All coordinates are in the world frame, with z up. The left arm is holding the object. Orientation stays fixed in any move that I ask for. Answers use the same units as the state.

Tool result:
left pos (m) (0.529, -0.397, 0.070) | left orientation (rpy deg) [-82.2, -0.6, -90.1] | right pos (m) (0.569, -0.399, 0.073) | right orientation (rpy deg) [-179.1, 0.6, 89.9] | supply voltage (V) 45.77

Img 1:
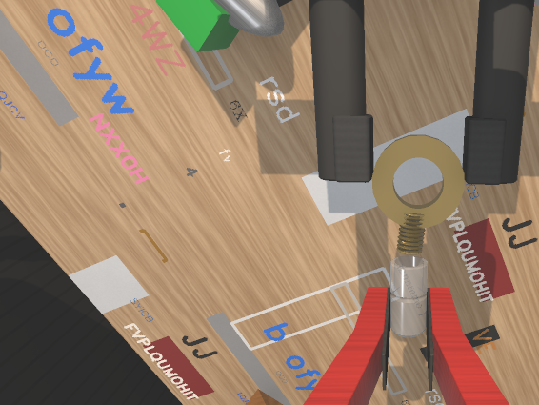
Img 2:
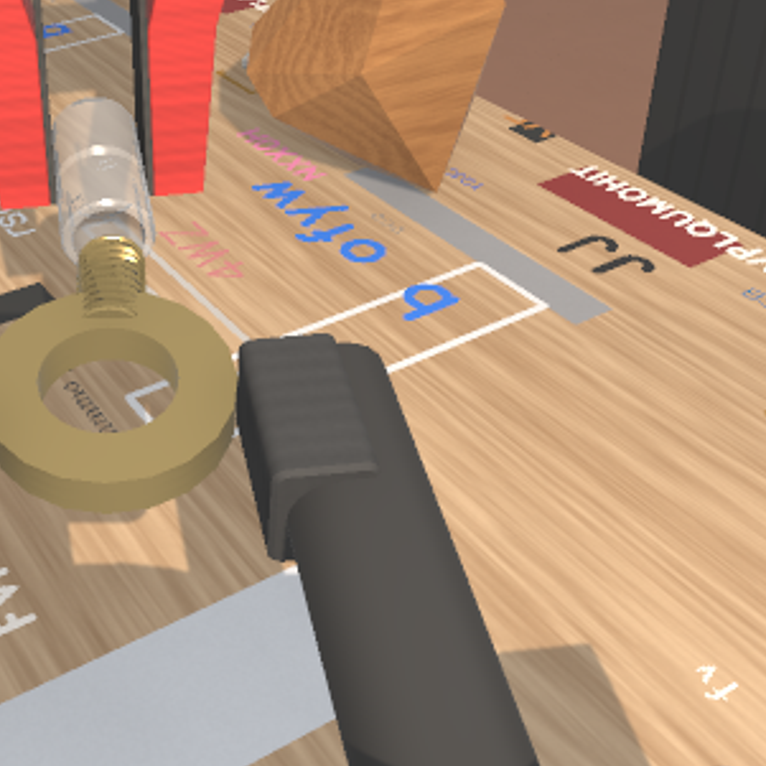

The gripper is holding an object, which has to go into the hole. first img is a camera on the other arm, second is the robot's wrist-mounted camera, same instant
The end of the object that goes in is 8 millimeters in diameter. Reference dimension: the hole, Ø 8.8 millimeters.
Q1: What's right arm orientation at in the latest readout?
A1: [-179.1, 0.6, 89.9]
